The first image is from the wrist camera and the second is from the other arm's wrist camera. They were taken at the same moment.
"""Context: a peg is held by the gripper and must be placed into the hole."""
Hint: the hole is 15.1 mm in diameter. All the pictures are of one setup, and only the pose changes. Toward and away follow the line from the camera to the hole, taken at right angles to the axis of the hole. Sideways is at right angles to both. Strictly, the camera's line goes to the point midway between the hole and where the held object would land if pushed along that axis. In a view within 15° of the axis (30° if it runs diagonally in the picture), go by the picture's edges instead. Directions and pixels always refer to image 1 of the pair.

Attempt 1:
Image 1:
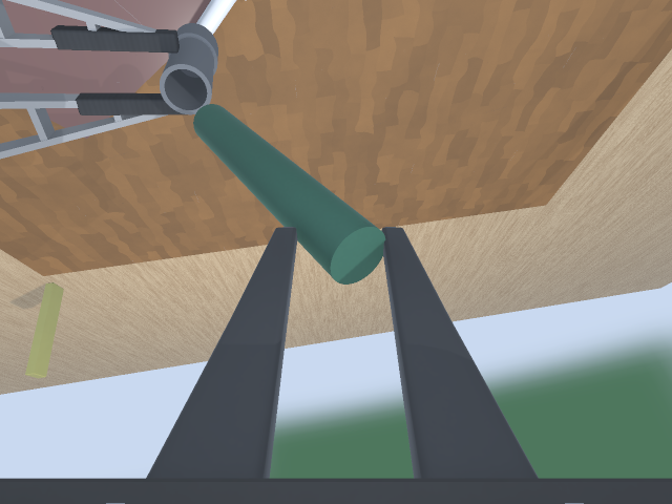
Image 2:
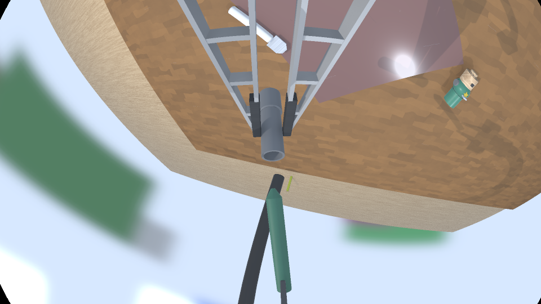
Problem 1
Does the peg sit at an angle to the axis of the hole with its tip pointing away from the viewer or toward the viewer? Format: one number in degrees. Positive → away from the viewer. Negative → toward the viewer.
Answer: 10

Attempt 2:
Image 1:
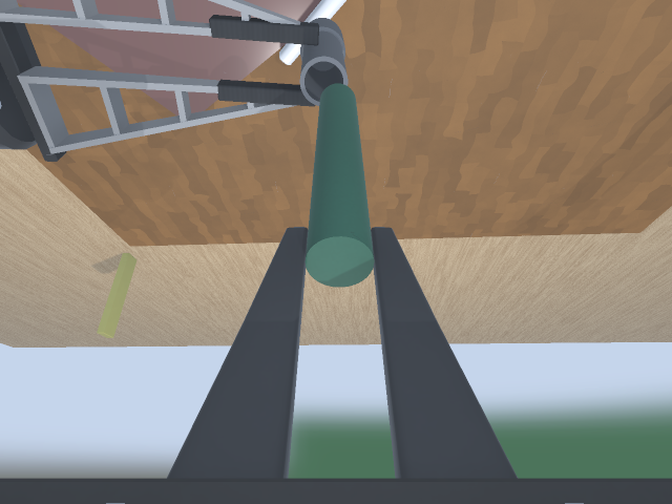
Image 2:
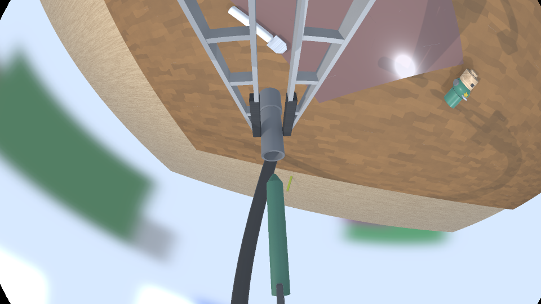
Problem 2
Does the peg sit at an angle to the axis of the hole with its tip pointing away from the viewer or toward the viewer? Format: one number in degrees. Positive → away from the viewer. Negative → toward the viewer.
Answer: 0

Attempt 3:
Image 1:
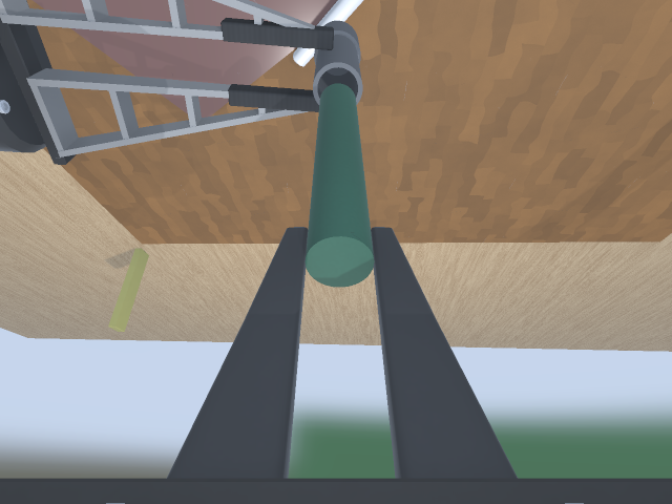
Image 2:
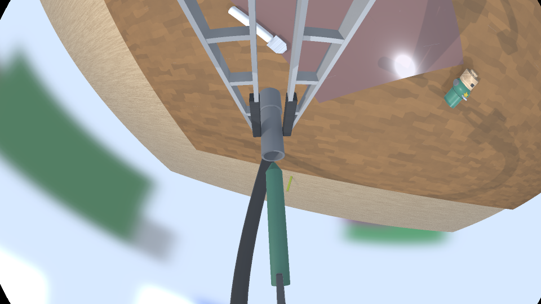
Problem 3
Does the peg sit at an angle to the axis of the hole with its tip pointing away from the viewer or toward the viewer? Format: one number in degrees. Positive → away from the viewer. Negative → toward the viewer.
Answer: 0

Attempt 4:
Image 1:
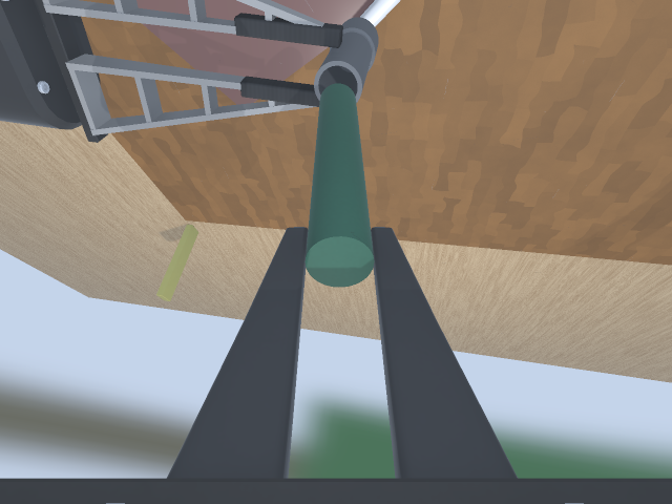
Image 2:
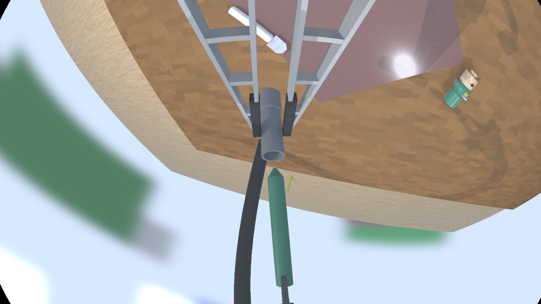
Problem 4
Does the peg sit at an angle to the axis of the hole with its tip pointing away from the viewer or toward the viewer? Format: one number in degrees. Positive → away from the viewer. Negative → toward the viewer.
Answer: 4

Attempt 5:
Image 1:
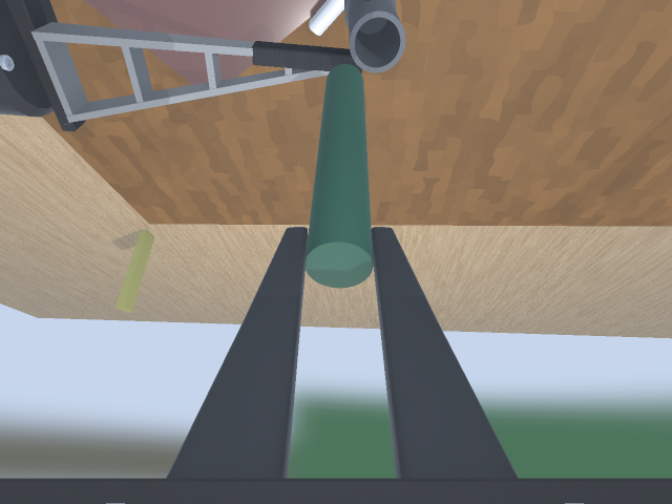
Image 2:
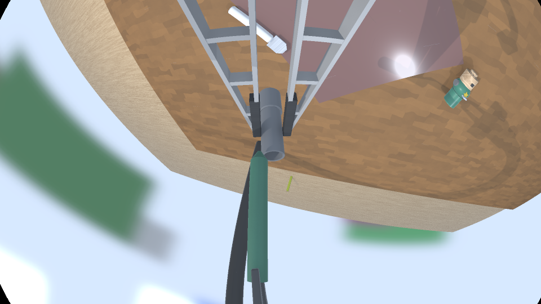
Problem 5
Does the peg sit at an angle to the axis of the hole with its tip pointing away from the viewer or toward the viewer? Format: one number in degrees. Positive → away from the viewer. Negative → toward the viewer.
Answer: -2
